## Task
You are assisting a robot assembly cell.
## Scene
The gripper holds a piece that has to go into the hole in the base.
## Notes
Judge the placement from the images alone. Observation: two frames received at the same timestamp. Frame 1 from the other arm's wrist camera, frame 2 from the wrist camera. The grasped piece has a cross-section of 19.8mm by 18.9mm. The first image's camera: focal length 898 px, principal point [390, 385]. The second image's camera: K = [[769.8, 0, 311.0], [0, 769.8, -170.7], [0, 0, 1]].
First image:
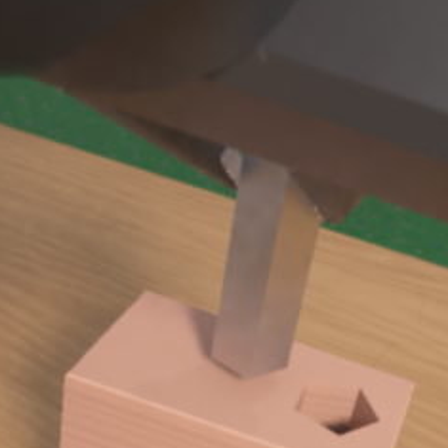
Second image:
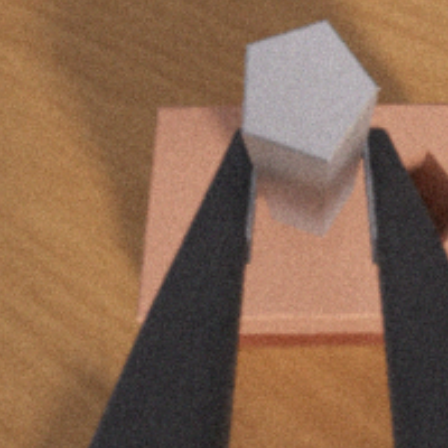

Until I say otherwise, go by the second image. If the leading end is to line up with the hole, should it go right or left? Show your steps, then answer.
Leading end at [308, 190], hole at [417, 200]
Gap along the axis ≈ 5.2 mm
Pushed straight in, it lands at [309, 195]
Its miss has a component of 108.2 px left
Scale that way ≈ 4.18 px/mm
Offset = 108.2 / 4.18 = 25.9 mm
Answer: right
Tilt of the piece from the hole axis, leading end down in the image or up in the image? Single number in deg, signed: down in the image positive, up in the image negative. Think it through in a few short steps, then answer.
Leading end at [308, 190]
50 mm back along its center line: [307, 145]
If it were straight, that would be at [308, 130]
The difference has a component of 14.2 px down in the image
At about 5.76 px/mm, that's 14.2 / 5.76 = 2.5 mm
Its tail end leans asin(2.5 / 50) = 3° that way, so its leading end points up in the image
Answer: -3
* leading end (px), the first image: [249, 355]
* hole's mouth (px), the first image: [336, 406]
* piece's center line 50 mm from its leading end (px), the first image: [282, 188]
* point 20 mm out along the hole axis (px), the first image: [354, 345]
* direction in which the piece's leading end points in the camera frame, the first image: [-0.24, 0.75, 0.61]
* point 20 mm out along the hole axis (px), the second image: [427, 181]
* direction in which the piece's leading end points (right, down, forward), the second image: [0.00, 0.55, 0.83]
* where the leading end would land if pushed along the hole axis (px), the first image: [246, 371]
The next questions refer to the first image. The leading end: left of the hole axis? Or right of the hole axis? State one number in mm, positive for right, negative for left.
-25.4
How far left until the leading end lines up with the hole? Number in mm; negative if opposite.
-25.4
